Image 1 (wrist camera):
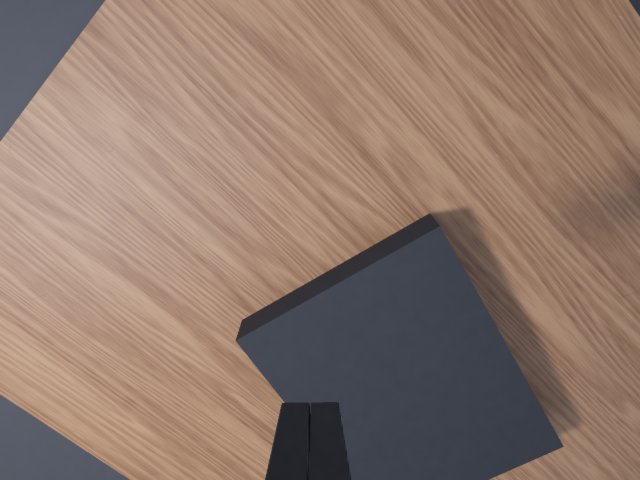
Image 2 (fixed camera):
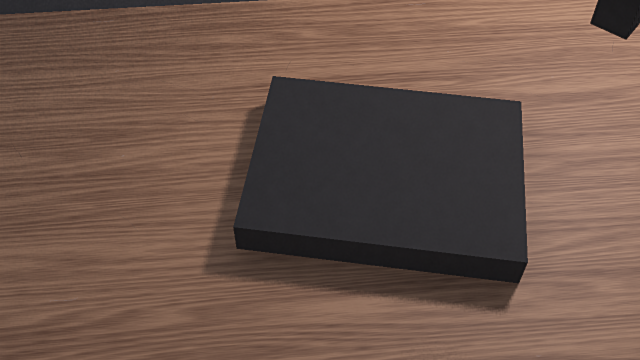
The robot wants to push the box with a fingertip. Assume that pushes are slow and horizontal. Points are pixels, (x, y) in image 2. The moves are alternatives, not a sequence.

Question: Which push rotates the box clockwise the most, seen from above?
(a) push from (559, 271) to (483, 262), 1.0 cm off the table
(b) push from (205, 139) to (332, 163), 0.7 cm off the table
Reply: (a)
